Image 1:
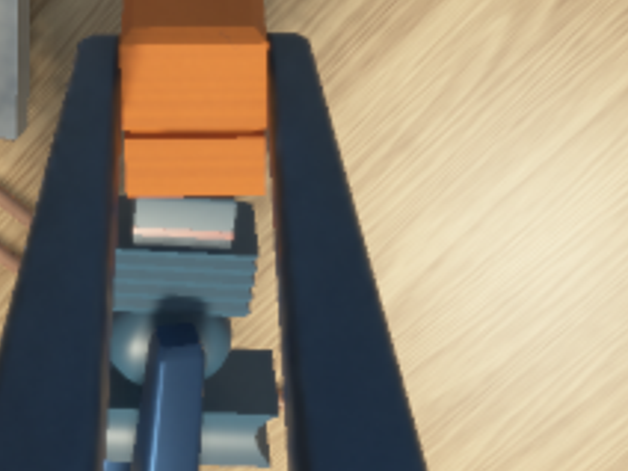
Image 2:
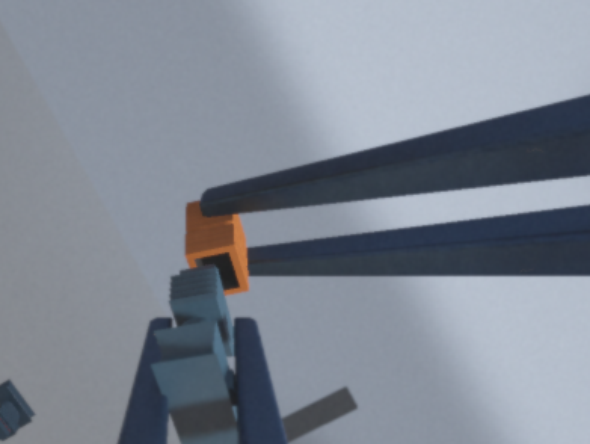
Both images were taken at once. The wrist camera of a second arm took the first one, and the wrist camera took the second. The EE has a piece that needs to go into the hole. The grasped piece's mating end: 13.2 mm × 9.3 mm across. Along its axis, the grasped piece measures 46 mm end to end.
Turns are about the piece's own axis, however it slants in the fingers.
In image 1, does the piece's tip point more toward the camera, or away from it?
toward
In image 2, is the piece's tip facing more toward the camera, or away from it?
away
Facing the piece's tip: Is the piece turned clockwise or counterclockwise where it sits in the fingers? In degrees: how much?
clockwise, 13 deg
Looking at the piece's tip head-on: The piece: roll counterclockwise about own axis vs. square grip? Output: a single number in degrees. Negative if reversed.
-13
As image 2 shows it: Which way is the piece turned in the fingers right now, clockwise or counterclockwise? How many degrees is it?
counterclockwise, 13 deg
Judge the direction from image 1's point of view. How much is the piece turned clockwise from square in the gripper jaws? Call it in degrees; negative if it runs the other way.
13
